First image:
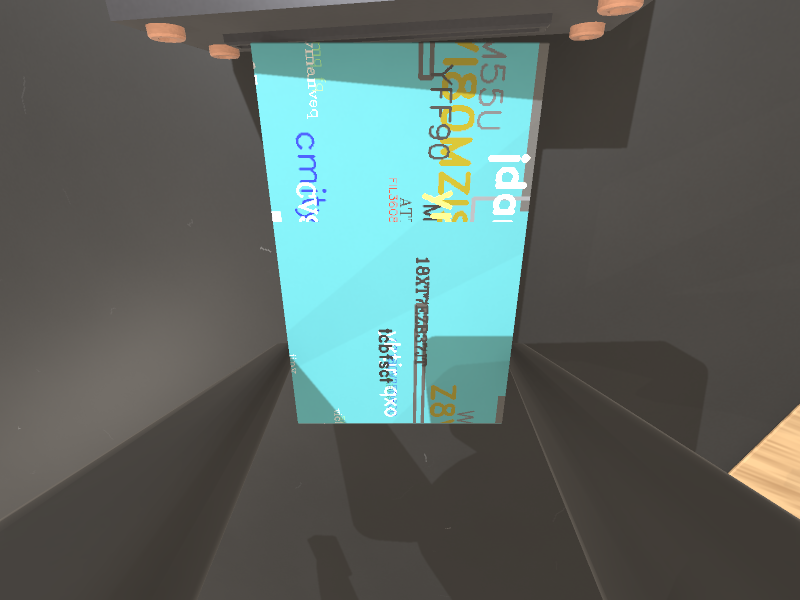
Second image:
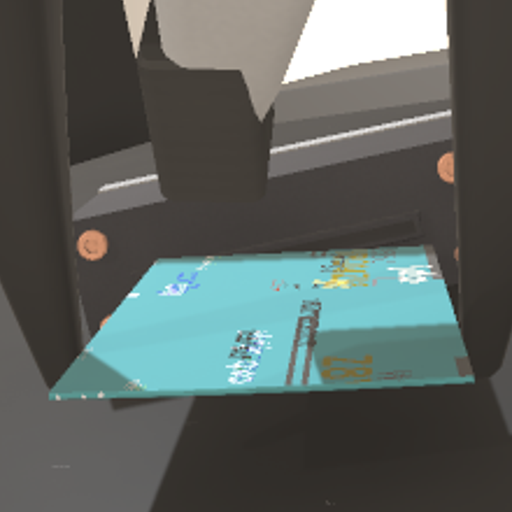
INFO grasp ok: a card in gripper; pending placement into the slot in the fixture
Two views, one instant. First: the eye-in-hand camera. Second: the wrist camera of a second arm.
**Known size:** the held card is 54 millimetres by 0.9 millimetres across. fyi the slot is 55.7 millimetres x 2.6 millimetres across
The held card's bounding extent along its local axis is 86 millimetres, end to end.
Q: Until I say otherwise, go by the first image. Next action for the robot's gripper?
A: Roll the card 9 degrees counterclockwise, as seen from its back end. Move the card 3.6 mm left. Then guide it straight in.
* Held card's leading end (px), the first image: [400, 42]
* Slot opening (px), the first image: [380, 39]
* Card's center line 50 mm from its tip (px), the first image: [400, 297]
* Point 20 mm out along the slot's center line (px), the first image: [384, 156]
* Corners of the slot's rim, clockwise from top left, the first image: [234, 46], [541, 27], [539, 31], [242, 48]
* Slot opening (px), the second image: [276, 255]
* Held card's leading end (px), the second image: [294, 254]
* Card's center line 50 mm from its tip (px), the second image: [277, 318]
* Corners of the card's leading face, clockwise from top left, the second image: [165, 258], [425, 245], [425, 250], [165, 262]
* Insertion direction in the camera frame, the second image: [-0.05, -0.14, 0.99]
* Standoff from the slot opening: 0.7 mm
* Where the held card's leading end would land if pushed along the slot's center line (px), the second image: [294, 253]
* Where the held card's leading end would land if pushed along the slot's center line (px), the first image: [399, 38]
